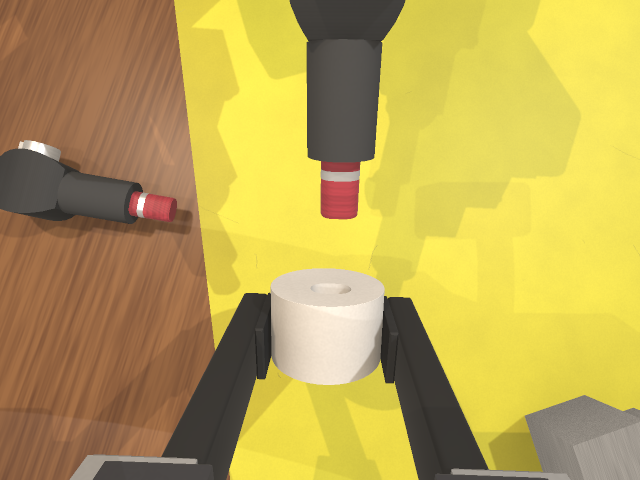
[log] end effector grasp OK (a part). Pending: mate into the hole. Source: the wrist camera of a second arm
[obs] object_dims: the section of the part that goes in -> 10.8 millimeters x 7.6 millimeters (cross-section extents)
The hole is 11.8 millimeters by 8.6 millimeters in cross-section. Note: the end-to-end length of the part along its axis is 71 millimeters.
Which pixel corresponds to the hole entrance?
(330, 288)

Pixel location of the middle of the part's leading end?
(339, 214)

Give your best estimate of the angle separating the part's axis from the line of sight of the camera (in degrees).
69.9

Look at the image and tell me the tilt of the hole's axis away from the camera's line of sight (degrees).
70.0

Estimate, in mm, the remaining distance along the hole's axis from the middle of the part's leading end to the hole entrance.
20.7 mm

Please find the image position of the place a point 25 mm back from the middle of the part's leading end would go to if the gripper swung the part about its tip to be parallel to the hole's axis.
(341, 125)

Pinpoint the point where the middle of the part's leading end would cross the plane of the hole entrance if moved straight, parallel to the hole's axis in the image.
(336, 282)

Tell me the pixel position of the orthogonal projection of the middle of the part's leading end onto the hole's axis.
(332, 217)

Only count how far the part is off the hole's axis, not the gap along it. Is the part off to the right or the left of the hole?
It's off to the right.

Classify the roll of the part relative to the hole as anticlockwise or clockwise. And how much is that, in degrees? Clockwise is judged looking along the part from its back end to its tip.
0.3 degrees anticlockwise

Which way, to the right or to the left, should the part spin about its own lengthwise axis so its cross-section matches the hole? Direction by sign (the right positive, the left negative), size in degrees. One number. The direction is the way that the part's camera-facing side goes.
-0.3

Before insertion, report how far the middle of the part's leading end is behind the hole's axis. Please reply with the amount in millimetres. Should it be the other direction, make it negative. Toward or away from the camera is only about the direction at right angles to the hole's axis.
+5.7

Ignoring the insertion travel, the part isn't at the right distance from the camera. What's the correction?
Bring it closer to the camera.

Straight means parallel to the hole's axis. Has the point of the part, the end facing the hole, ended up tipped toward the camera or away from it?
Away from it

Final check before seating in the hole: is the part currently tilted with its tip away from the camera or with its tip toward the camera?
It is tilted with its tip 12.0° away from the camera.
